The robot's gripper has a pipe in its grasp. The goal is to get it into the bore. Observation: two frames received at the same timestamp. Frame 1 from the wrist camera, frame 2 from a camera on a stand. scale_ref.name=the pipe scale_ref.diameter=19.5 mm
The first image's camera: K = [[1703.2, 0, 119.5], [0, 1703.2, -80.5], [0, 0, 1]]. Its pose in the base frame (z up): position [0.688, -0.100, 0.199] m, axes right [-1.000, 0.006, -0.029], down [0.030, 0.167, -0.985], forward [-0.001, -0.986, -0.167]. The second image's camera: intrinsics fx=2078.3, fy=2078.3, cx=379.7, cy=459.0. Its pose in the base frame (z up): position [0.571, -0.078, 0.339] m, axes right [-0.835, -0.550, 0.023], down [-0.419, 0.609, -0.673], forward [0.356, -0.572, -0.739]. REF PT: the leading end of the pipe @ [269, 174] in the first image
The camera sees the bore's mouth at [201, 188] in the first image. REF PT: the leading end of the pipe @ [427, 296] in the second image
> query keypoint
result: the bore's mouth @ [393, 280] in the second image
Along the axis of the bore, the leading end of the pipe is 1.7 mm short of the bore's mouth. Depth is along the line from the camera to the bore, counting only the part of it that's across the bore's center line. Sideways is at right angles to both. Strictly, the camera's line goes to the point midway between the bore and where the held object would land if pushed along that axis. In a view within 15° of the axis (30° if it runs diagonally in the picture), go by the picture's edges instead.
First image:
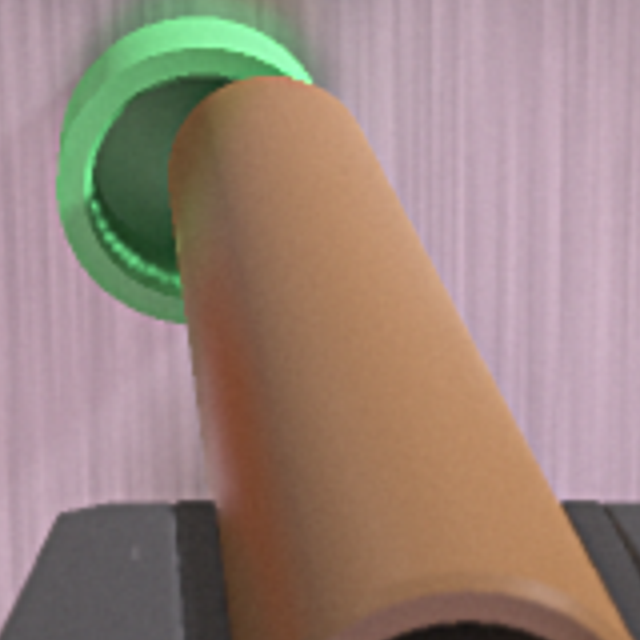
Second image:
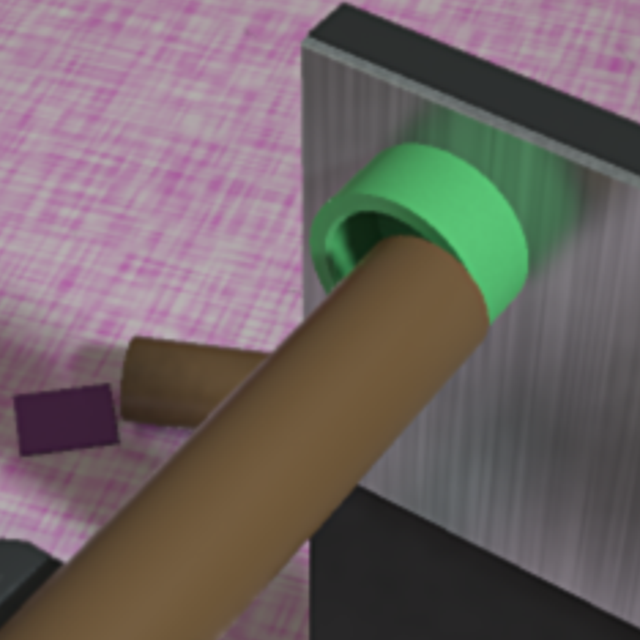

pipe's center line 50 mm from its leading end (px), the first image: [346, 414]
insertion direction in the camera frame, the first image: [-0.01, -0.17, 0.99]
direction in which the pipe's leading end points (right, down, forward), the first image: [-0.01, -0.17, 0.99]
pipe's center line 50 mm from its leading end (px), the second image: [208, 531]
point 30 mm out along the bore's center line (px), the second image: [266, 410]
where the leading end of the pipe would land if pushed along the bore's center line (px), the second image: [433, 289]
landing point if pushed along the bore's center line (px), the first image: [268, 169]

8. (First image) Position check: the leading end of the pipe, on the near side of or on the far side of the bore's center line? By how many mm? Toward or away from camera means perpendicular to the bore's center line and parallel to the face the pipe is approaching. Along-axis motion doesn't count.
near side, 0.4 mm

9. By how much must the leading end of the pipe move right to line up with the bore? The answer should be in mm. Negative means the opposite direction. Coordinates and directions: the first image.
-6.7

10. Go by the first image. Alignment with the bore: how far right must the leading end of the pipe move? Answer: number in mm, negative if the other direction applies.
-6.7

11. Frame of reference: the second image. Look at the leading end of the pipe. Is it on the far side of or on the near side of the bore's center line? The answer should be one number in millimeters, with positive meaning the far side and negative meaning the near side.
-4.6

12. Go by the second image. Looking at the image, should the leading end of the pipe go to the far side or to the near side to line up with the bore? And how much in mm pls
far side, 4.6 mm
